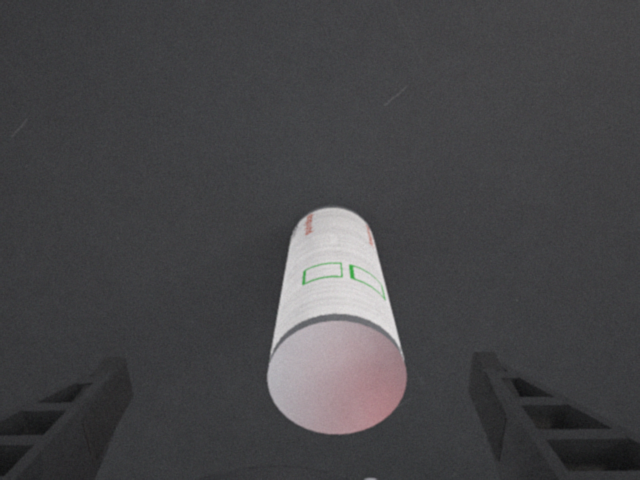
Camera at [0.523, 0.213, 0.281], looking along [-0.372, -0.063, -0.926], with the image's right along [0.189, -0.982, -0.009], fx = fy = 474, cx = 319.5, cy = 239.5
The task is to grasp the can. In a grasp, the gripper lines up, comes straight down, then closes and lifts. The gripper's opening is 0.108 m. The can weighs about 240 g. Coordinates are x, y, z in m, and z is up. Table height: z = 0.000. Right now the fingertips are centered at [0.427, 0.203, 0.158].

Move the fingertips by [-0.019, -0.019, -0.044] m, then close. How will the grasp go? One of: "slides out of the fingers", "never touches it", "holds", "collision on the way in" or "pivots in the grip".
holds

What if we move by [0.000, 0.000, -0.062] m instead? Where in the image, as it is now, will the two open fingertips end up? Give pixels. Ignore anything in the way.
[183, 286] and [429, 282]

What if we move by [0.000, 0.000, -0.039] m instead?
[167, 313] and [441, 309]

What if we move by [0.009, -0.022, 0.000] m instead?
[202, 364] and [547, 359]
